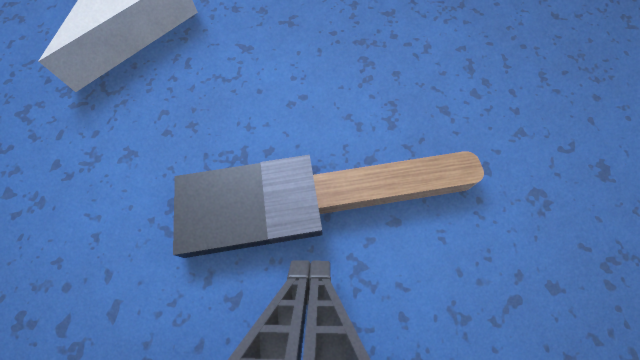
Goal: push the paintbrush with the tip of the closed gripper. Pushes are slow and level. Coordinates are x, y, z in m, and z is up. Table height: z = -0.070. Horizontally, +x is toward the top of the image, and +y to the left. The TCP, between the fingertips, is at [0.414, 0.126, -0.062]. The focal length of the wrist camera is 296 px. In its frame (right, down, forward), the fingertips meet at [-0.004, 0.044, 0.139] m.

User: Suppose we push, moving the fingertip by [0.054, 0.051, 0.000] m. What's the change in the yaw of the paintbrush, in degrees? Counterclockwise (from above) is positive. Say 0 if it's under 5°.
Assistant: -29

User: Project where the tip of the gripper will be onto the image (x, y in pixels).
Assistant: [216, 168]
